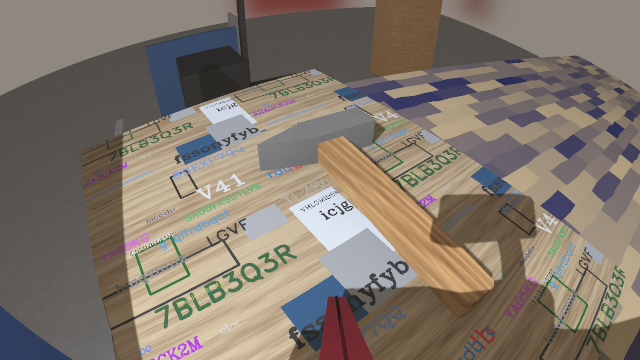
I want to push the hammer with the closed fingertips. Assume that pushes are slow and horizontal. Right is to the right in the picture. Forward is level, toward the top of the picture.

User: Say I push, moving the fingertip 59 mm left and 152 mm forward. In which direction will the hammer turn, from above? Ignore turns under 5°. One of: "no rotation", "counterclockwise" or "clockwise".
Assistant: clockwise
